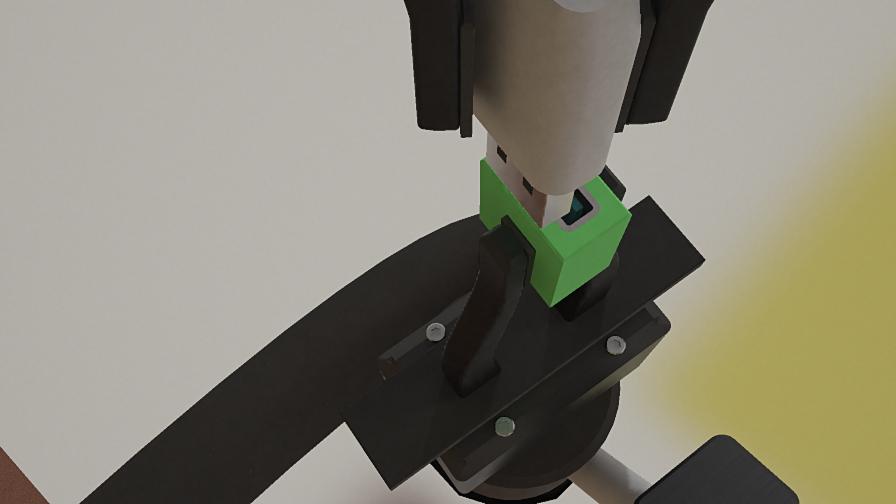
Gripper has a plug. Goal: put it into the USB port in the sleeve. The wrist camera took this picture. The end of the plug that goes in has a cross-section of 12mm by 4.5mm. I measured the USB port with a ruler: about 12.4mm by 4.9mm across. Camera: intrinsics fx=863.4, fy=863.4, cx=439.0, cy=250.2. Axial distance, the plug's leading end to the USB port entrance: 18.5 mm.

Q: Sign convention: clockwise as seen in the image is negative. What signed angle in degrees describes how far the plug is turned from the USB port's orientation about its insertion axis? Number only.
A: -2
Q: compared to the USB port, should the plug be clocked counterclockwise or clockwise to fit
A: counterclockwise
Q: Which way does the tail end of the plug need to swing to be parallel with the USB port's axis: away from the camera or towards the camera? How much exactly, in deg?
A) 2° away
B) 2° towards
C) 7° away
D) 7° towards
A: D
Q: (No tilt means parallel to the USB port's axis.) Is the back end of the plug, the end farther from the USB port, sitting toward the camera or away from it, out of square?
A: Away from it
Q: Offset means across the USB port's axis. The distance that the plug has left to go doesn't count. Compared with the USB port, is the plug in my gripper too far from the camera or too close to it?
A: It's too close to the camera.
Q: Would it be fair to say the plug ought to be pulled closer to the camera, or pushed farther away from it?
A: pushed
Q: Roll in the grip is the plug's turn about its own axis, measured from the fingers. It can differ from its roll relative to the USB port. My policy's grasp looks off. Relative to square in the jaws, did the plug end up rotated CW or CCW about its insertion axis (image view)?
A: CCW
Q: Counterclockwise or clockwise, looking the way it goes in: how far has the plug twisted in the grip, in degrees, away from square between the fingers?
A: counterclockwise, 31 degrees
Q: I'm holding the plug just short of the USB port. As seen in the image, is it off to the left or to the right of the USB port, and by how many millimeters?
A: To the left, 3.7 mm
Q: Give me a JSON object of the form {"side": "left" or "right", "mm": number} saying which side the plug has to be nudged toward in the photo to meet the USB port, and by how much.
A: {"side": "right", "mm": 3.7}
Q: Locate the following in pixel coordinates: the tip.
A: (526,185)
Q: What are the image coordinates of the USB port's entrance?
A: (555,186)
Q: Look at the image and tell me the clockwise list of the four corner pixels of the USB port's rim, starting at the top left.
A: (516,164), (542,146), (594,208), (568,227)
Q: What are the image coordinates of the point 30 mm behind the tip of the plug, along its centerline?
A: (549,19)
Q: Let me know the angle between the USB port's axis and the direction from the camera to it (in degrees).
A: 24°
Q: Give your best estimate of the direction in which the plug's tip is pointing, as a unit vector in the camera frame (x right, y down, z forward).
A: [0.02, 0.45, 0.89]
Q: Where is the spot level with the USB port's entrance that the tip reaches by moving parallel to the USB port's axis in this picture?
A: (519,237)
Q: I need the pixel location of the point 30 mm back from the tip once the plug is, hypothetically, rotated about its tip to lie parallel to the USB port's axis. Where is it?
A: (545,53)
